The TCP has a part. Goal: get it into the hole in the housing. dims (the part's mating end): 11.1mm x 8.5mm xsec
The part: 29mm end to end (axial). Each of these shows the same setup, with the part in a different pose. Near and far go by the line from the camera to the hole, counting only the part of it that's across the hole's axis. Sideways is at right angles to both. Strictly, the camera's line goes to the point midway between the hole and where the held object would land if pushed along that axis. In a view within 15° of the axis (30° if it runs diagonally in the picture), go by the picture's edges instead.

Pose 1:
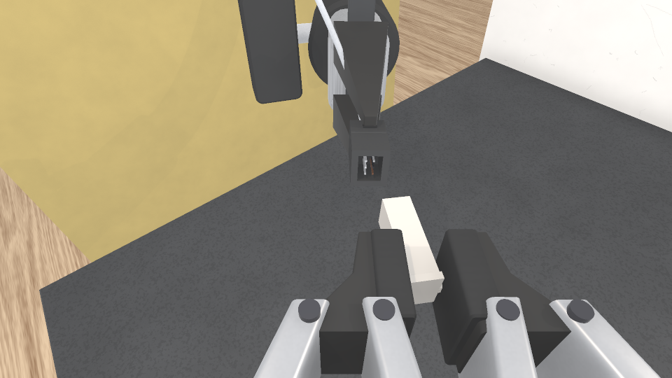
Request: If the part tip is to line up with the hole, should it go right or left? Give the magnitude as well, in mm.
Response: left, 5.9 mm
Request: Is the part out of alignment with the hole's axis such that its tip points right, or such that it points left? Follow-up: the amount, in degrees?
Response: left, 7.0°
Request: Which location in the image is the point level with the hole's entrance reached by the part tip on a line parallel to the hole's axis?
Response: (383, 154)

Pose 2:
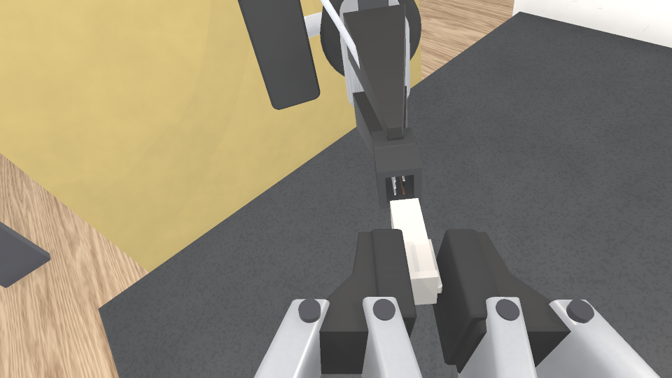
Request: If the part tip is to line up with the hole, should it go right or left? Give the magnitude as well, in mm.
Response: 0.0 mm
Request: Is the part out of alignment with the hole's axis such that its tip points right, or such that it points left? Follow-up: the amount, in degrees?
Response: left, 0.1°
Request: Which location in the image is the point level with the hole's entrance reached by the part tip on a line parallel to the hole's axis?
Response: (400, 189)

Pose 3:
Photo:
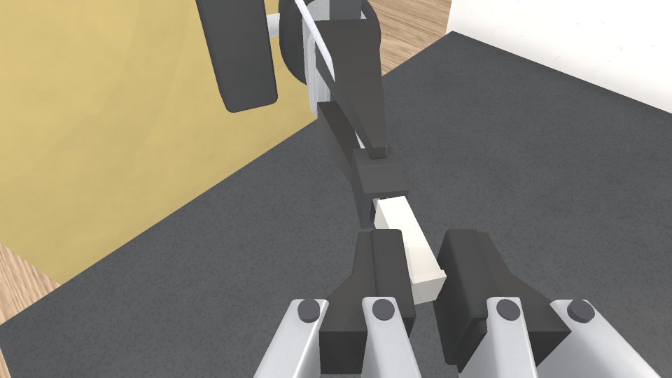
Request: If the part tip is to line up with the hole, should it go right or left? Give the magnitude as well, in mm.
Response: left, 1.4 mm
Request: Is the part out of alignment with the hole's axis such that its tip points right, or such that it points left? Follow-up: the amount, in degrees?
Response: left, 5.0°
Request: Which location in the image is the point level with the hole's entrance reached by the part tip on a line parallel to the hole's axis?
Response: (385, 198)

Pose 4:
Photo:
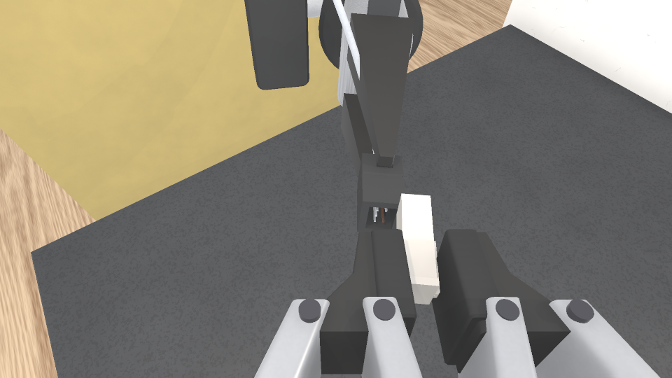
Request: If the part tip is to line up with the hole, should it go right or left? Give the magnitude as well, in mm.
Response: left, 10.5 mm
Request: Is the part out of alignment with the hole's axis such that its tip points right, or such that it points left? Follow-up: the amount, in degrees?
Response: right, 3.7°
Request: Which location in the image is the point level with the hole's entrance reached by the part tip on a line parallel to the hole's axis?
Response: (411, 196)

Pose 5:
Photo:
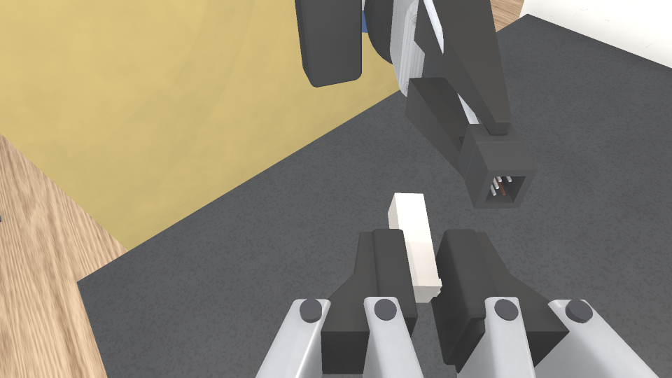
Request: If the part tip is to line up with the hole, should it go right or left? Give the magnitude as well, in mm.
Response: right, 29.1 mm
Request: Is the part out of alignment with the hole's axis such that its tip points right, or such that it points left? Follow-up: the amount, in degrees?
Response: right, 3.3°
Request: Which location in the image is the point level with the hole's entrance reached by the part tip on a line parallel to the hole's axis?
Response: (403, 195)

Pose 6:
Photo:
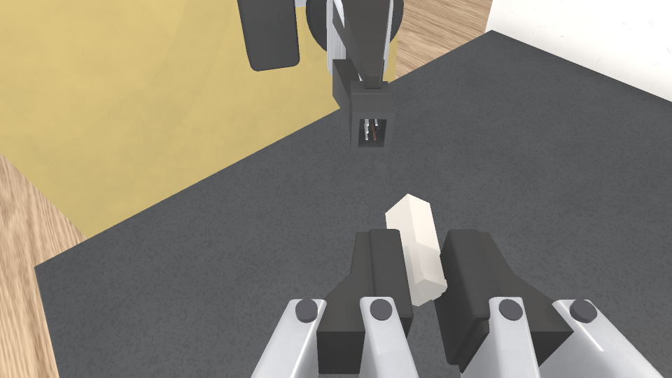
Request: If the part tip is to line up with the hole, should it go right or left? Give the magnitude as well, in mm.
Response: left, 7.1 mm
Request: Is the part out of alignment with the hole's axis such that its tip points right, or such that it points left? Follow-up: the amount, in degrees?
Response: right, 1.4°
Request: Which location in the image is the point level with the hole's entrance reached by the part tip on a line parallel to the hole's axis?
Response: (395, 152)

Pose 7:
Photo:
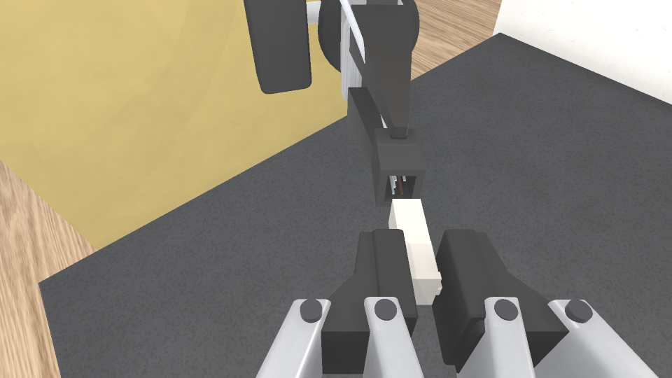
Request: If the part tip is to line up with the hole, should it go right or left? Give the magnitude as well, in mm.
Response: 0.0 mm
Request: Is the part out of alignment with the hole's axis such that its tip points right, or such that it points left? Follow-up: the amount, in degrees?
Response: 0.0°
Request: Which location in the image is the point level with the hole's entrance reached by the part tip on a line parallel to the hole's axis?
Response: (399, 189)

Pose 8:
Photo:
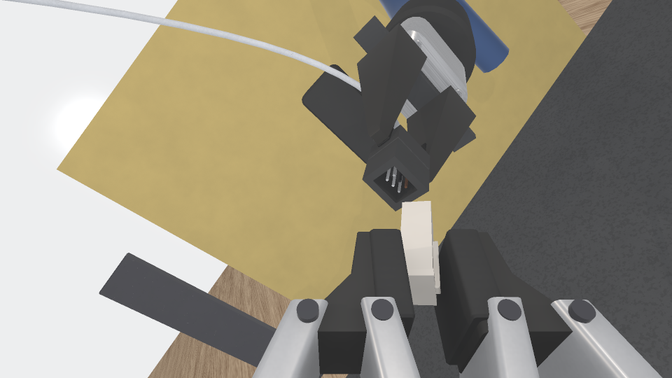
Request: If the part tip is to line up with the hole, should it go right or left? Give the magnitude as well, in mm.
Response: left, 8.2 mm
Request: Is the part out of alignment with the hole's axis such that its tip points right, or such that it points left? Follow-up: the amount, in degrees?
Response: left, 2.4°
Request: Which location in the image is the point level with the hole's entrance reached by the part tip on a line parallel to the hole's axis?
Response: (419, 197)
